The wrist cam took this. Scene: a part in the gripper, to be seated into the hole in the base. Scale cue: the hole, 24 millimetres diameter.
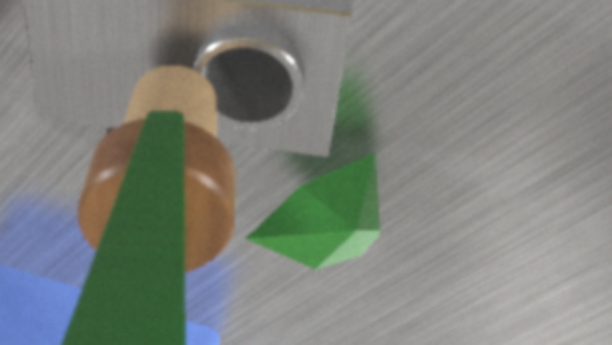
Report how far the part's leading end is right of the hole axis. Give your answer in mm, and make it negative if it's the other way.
-17.0

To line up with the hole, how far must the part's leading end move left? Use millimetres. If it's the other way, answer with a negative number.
-17.0

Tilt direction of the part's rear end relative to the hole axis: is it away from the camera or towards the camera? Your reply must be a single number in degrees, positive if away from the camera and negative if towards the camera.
-4

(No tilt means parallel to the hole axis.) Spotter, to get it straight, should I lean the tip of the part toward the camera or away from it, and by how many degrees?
Toward the camera, 4°

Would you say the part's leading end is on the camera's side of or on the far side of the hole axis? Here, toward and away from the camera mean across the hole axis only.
Far side

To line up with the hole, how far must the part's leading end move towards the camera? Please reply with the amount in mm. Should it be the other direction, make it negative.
+9.0

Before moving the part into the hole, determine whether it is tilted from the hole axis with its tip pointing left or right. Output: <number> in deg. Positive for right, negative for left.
-6

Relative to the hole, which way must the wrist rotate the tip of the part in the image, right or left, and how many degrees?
Right, 6 degrees
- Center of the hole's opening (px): [246, 86]
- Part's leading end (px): [174, 100]
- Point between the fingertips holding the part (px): [167, 177]
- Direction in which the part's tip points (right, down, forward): [0.02, -0.53, 0.85]
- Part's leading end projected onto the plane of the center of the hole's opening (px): [176, 95]
